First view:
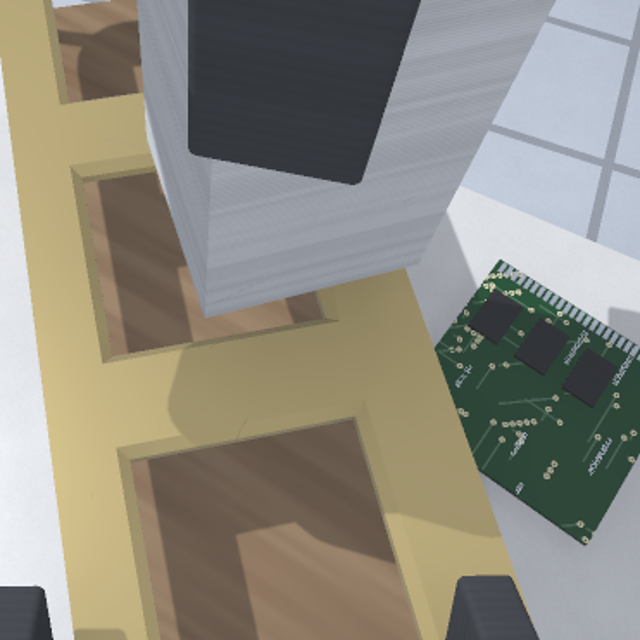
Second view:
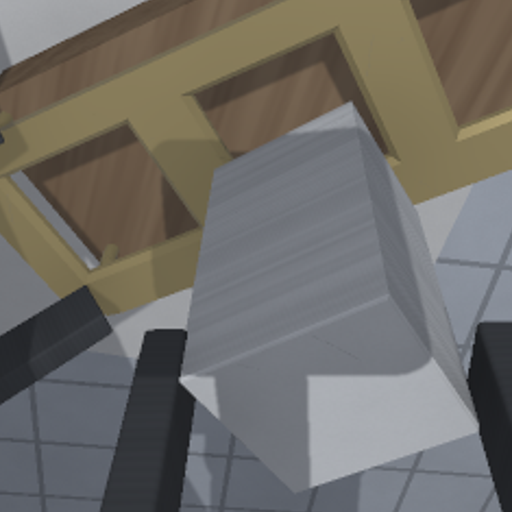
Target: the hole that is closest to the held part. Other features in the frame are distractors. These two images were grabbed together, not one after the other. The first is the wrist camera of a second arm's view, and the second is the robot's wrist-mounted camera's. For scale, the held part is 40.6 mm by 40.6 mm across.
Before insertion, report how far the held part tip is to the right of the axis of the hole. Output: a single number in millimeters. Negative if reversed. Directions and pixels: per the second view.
5.7

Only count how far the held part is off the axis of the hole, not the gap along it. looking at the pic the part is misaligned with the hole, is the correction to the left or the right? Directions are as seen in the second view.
to the left

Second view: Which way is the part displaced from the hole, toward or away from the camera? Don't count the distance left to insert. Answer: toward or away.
away

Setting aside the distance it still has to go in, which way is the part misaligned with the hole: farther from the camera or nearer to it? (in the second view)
Farther

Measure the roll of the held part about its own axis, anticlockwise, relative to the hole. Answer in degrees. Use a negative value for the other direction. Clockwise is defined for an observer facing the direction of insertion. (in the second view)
5

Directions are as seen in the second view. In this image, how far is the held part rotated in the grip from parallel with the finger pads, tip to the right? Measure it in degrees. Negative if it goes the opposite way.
0

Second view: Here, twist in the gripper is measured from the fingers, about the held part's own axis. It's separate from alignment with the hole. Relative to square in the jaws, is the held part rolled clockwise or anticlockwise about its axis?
anticlockwise

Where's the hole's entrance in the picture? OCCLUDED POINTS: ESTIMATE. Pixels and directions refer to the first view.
[199, 239]

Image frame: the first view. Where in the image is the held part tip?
[277, 201]

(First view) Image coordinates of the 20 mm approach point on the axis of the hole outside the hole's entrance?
[200, 179]

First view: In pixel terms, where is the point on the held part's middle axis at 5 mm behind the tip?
[279, 185]

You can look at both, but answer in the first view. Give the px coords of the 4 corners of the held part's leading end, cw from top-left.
[150, 143], [338, 101], [412, 263], [206, 316]

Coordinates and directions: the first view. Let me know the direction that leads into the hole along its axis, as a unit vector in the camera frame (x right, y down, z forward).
[-0.02, 0.43, 0.90]

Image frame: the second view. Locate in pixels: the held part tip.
[318, 190]

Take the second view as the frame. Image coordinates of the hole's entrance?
[294, 130]

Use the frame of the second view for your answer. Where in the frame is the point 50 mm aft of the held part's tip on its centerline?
[330, 337]

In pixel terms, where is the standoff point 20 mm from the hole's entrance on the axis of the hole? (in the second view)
[295, 172]

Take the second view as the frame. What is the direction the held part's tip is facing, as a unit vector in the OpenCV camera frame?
[-0.01, -0.51, 0.86]

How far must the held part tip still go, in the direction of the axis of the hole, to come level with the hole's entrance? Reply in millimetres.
9.0 mm

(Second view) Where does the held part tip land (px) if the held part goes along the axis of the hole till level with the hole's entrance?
[317, 171]

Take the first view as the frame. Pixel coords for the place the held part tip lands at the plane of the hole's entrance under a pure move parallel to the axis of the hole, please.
[272, 227]
